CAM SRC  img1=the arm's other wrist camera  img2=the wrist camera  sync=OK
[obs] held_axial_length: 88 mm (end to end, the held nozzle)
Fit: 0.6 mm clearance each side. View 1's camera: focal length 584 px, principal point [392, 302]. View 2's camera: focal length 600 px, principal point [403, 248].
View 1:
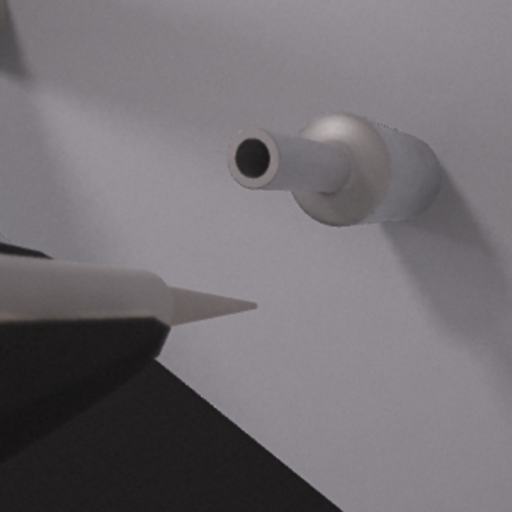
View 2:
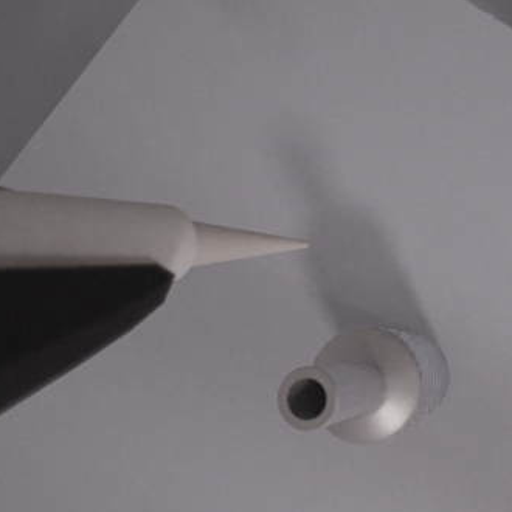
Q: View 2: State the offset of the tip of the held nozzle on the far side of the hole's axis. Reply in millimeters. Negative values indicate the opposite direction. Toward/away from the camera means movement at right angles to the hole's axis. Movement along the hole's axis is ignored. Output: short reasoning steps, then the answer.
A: View 2: leading end at [305, 244], hole at [306, 398]
View 1: leading end at [254, 305], hole at [252, 158]
Let g be the gap along the axis, d the offset away from view 2's camera, and s the offset downward in view 2
s ≈ -37.5 mm
In view 2 it looks -6.7 mm out along the axis: 0.35 g + 0.88 d + 0.33 s = -6.7
In view 1 it looks -3.3 mm out along the axis: 0.51 g - 0.86 d + 0.08 s = -3.3
Solving: g = 6.2 mm, d = 4.0 mm
So: 4.0
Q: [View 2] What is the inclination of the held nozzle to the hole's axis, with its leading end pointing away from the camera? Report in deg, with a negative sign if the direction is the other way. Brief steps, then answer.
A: Leading end at [305, 244]
50 mm back along its center line: [164, 243]
If it were straight, that would be at [201, 193]
The difference has a component of 31.5 px further from the camera
At about 5.39 px/mm, that's 31.5 / 5.39 = 5.8 mm
Its back end leans asin(5.8 / 50) = 7° that way, so its leading end points nearer to the camera
So: -7
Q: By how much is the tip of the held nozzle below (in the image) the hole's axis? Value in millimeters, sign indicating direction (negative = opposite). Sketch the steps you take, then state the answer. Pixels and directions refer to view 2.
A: Leading end at [305, 244], hole at [306, 398]
Gap along the axis ≈ 6.0 mm
Pushed straight in, it lands at [313, 248]
Its miss has a component of 150.4 px toward the top of the picture
Scale that way ≈ 4.01 px/mm
Offset = 150.4 / 4.01 = 37.5 mm
So: -37.5
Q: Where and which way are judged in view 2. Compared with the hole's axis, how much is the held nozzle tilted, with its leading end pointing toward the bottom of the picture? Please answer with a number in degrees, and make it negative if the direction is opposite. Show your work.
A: Leading end at [305, 244]
50 mm back along its center line: [164, 243]
If it were straight, that would be at [201, 193]
The difference has a component of 52.5 px toward the bottom of the picture
At about 5.92 px/mm, that's 52.5 / 5.92 = 8.9 mm
Its back end leans asin(8.9 / 50) = 10° that way, so its leading end points toward the top of the picture
So: -10
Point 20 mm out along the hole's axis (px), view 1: [206, 152]
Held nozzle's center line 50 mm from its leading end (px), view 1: [138, 306]
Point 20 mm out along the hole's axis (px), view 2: [274, 406]
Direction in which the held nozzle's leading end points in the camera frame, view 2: [0.32, 0.00, 0.95]
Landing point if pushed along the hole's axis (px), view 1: [265, 302]
